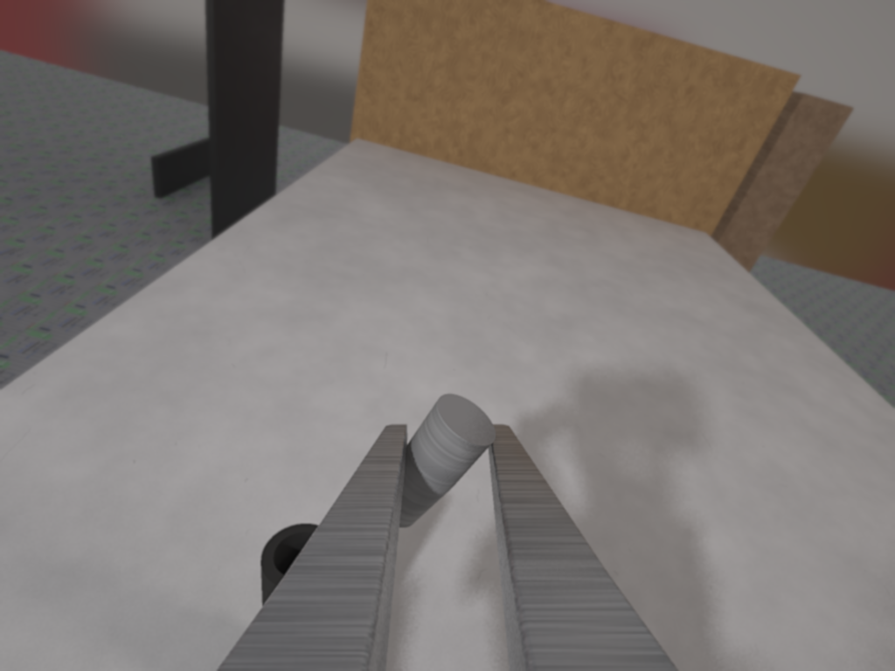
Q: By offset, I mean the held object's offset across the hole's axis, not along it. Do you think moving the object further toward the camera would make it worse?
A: Yes
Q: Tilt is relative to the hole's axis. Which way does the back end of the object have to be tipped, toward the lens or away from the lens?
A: Away from the lens
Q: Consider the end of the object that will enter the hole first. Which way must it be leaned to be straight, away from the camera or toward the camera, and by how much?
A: Toward the camera, 3.4°
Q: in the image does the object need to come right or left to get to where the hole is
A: left
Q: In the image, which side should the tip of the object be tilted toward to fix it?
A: Right
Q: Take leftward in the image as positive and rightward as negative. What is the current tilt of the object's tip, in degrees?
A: 22.2°
